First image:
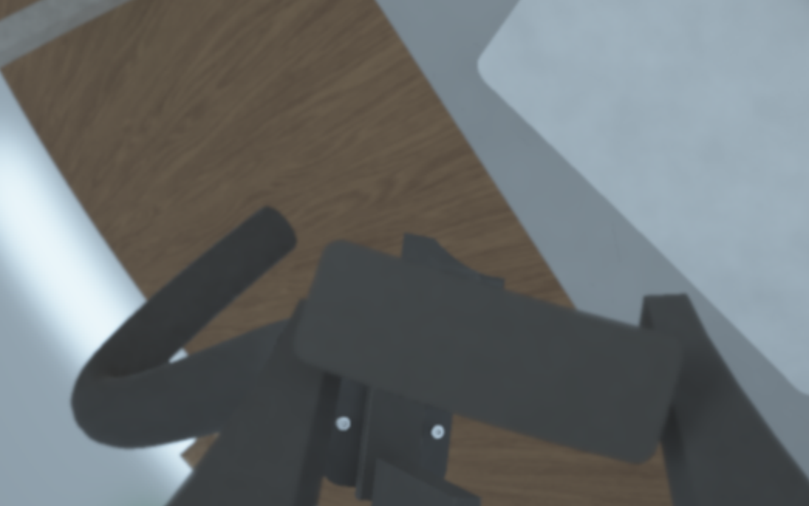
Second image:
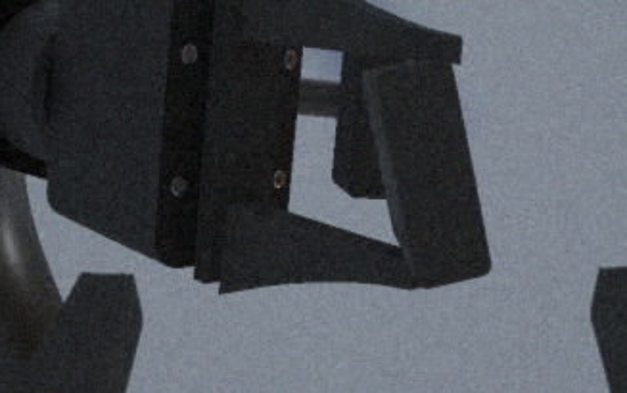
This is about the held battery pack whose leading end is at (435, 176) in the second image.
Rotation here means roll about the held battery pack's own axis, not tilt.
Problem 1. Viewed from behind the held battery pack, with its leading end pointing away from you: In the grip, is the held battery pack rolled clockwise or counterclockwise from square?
Clockwise
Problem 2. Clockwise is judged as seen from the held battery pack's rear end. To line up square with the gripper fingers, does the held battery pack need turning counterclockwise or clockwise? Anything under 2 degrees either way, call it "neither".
Counterclockwise
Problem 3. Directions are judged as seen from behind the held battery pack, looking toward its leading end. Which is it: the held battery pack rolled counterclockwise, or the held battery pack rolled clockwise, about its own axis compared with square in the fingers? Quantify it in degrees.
17.3 degrees clockwise
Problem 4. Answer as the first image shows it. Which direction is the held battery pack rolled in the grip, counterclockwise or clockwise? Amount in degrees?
17.3 degrees clockwise
